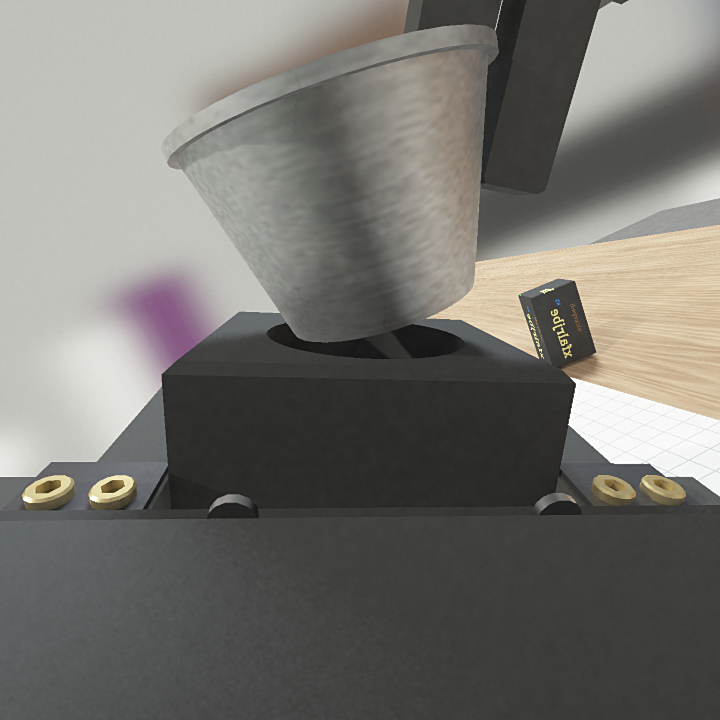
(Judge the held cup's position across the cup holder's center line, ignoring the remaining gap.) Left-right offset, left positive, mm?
-2.6 mm

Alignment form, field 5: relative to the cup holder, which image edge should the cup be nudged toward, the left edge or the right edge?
Left edge

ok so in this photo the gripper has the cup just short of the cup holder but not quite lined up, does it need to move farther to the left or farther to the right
farther to the left

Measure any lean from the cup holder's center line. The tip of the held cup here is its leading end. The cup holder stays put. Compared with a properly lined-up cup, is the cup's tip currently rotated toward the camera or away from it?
The tip is rotated 10° away from the camera.

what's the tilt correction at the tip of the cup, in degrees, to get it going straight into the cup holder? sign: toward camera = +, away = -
+10°

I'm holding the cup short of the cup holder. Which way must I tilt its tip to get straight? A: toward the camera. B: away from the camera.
A

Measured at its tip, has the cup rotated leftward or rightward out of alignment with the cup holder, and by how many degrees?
Rightward, 19°

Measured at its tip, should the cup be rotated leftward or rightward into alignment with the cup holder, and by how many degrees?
Leftward, 19°
